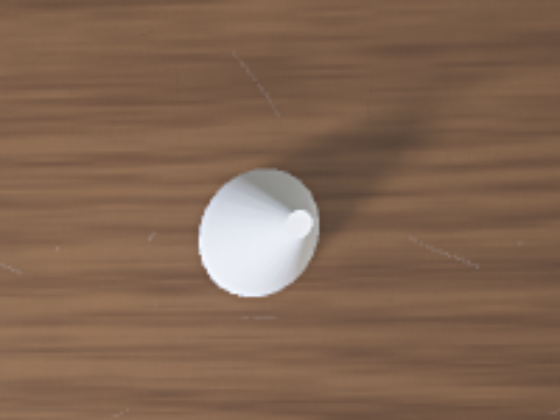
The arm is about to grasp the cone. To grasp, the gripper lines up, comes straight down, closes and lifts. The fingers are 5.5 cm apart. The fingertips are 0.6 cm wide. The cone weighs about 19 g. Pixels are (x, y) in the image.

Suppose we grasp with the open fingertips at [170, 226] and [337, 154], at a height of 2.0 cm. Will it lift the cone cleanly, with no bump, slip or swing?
No
